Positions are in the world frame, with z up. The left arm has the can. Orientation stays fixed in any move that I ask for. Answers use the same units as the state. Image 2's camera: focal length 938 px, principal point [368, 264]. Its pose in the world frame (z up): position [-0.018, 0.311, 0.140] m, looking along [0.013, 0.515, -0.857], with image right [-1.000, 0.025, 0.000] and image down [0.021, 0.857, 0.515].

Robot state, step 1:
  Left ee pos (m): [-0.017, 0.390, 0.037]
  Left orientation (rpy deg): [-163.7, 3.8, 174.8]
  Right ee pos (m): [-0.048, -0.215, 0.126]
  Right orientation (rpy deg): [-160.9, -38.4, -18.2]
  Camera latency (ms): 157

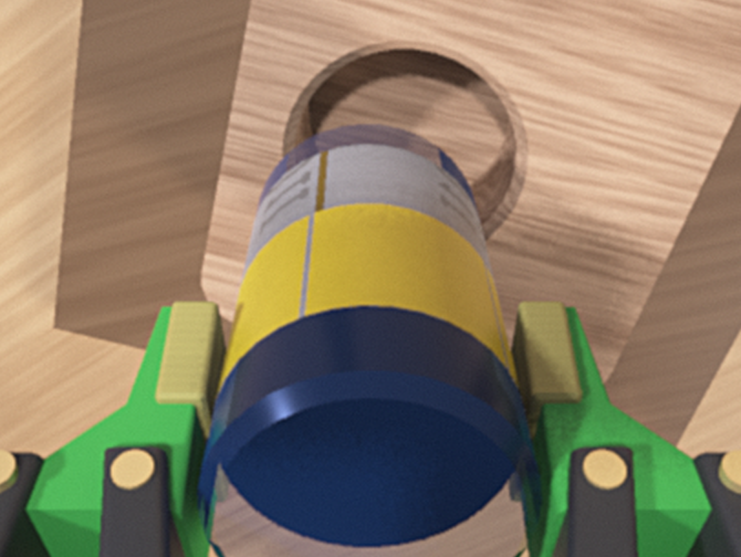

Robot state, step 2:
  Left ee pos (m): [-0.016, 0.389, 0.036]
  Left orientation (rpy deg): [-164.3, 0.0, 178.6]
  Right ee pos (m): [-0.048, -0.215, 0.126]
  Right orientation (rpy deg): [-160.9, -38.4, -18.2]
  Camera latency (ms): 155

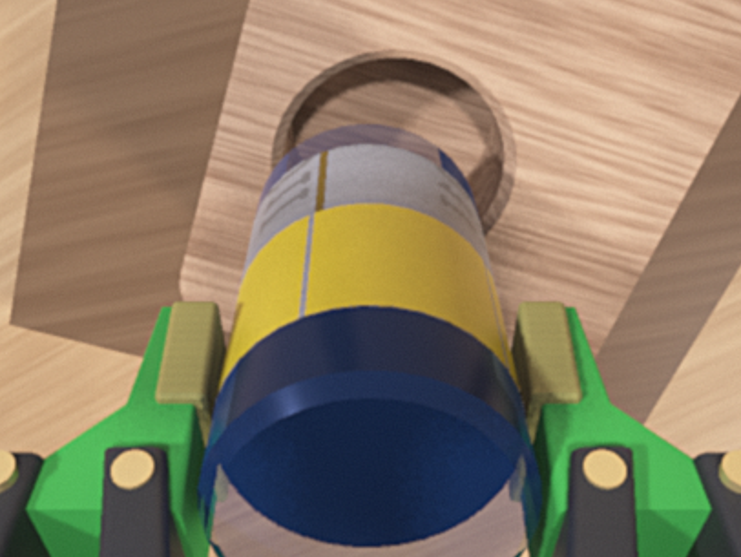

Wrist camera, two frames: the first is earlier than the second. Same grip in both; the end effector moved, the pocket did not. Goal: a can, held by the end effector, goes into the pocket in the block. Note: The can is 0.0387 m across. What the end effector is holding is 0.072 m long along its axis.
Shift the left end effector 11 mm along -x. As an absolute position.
[-0.027, 0.389, 0.036]
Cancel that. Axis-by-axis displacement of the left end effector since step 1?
[0.001, -0.001, -0.001]
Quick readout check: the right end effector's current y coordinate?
-0.215
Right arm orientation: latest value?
[-160.9, -38.4, -18.2]
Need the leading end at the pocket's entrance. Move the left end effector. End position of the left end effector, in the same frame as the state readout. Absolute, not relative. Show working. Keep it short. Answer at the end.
Now at [-0.016, 0.389, 0.036]
Move by [-0.005, -0.006, -0.008]
x: -0.016 - 0.005 = -0.021
y: 0.389 - 0.006 = 0.383
z: 0.036 - 0.008 = 0.028
So: [-0.021, 0.383, 0.028]
